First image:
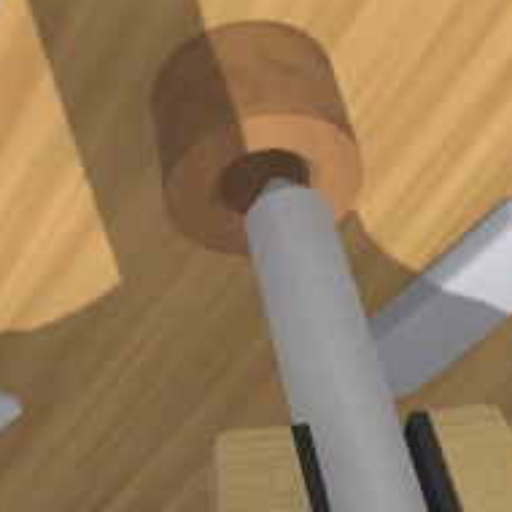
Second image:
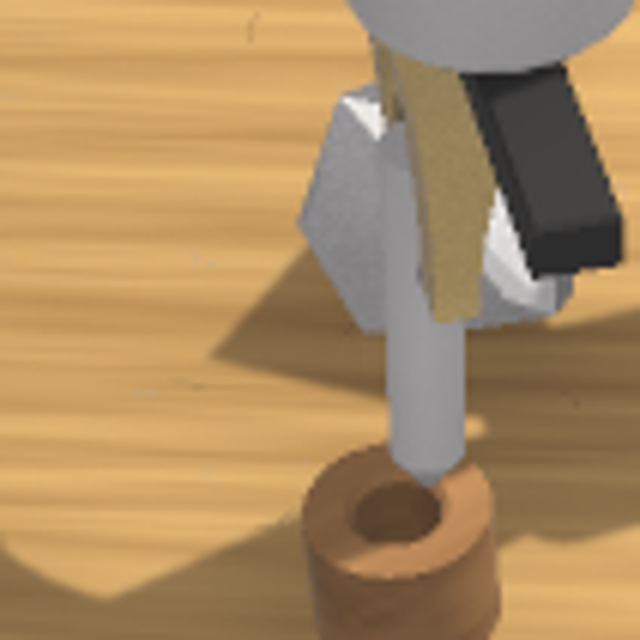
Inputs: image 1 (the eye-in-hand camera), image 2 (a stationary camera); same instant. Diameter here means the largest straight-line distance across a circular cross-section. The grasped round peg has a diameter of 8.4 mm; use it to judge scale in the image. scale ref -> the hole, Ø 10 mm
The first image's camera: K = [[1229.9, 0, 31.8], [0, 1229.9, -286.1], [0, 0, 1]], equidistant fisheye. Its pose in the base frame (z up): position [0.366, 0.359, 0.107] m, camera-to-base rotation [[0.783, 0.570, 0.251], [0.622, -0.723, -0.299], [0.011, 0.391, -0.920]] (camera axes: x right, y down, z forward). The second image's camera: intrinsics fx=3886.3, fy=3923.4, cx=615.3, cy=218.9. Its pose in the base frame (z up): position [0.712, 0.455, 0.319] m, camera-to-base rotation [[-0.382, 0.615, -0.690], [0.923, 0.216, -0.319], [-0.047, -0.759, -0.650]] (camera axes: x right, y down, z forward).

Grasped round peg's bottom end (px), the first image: (277, 184)
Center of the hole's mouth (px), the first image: (265, 188)
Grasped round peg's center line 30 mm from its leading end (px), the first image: (343, 415)
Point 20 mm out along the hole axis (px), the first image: (297, 335)
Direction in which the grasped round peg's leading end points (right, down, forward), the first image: [-0.03, -0.34, 0.94]
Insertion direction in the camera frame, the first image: [-0.01, -0.39, 0.92]
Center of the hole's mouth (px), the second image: (396, 508)
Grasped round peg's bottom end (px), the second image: (429, 479)
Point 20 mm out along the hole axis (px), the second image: (381, 374)
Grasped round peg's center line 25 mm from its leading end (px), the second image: (423, 310)
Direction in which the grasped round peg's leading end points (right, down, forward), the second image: [-0.01, 0.76, 0.65]
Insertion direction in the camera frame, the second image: [0.05, 0.76, 0.65]
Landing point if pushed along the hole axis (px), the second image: (431, 501)
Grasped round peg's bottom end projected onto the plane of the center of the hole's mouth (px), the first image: (271, 162)
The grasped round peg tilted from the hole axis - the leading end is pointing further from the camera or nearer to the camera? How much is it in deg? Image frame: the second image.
Further, 1°
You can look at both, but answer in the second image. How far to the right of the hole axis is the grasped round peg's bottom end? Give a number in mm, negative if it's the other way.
3.9
